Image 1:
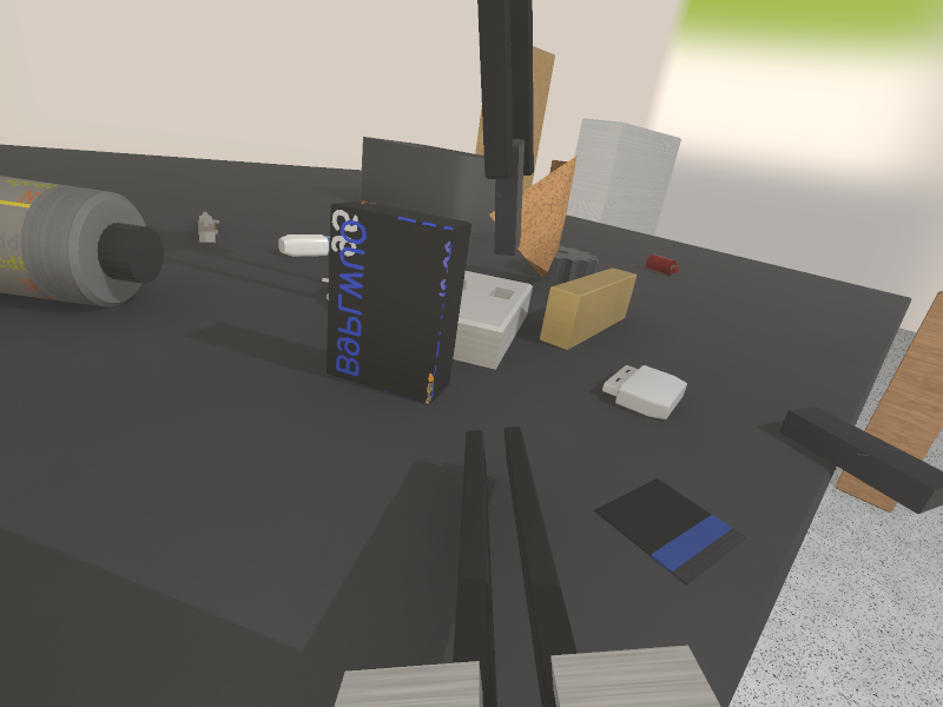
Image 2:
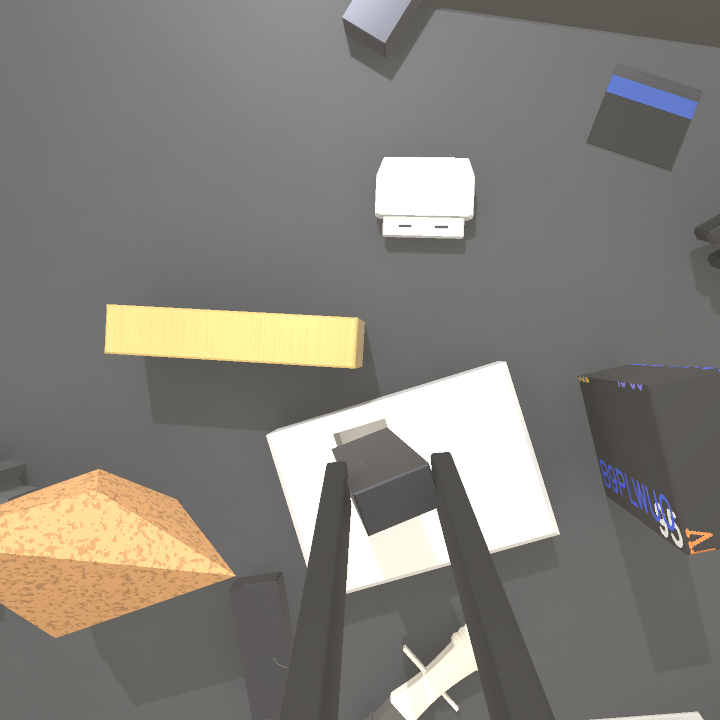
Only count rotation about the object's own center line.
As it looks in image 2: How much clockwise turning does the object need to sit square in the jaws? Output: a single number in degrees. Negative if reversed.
+14.5
